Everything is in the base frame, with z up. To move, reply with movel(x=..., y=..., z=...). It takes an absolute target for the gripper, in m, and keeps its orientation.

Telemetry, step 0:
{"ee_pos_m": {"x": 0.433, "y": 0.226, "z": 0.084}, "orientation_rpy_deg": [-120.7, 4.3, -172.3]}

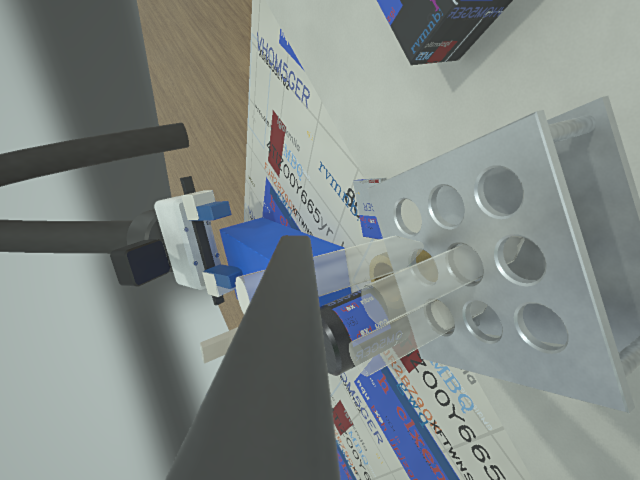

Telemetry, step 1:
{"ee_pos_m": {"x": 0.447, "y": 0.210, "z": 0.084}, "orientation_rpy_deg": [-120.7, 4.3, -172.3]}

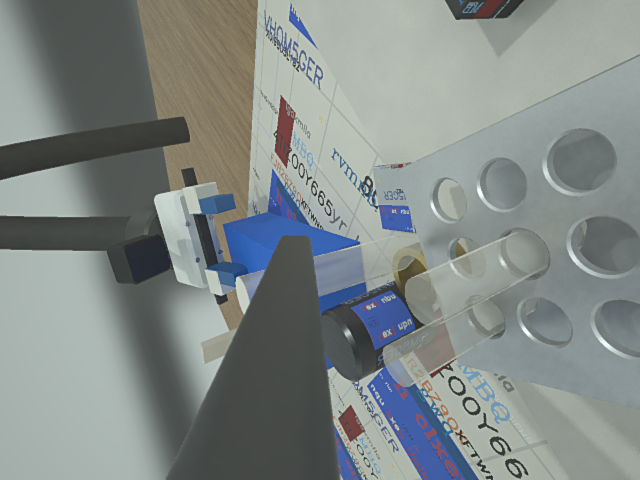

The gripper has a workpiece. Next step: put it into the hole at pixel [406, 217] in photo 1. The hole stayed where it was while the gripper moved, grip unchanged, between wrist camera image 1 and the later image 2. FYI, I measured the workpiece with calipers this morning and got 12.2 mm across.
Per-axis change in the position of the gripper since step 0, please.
{"x": 0.014, "y": -0.016, "z": 0.000}

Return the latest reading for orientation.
[-120.7, 4.3, -172.3]

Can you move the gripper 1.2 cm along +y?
movel(x=0.447, y=0.222, z=0.084)
